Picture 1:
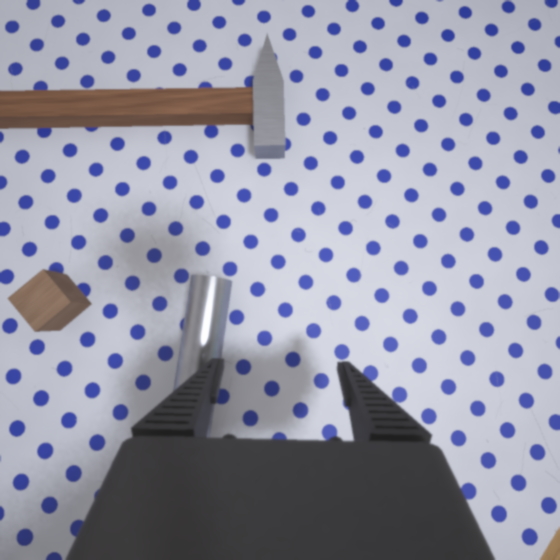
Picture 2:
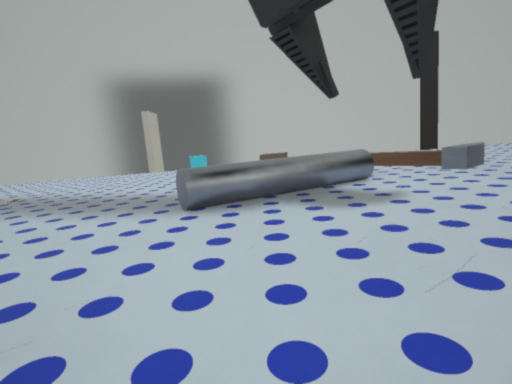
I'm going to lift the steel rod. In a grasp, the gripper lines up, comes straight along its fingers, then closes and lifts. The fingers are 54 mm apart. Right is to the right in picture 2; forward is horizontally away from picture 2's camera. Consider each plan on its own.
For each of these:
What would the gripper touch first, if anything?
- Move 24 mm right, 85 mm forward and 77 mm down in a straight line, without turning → The table
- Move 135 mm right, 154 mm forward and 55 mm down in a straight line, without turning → The hammer
